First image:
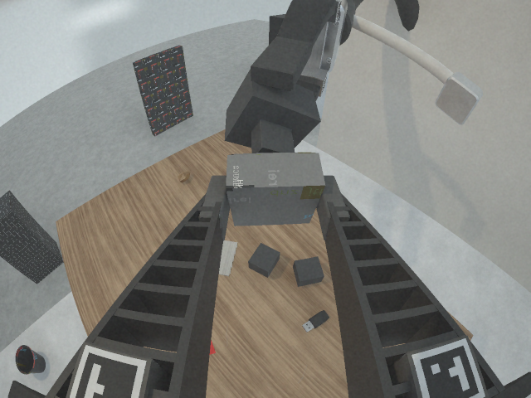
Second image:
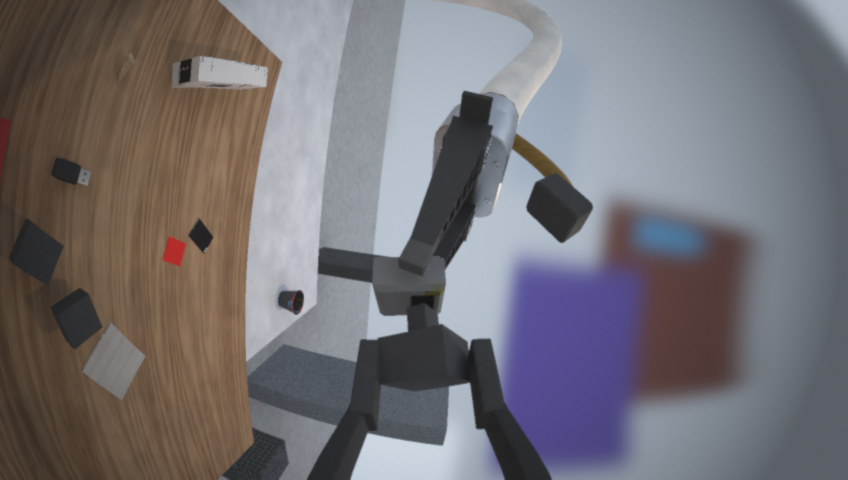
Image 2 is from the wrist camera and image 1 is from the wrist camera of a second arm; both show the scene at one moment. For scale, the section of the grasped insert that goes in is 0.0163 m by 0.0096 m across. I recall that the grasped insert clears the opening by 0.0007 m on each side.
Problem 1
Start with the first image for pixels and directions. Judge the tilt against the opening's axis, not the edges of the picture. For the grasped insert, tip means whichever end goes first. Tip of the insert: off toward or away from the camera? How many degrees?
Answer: Away, 3°
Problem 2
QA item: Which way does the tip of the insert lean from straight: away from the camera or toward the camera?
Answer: The tip leans 3° away from the camera.
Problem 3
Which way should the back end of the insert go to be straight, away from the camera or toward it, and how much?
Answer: Away from the camera, 3 degrees.
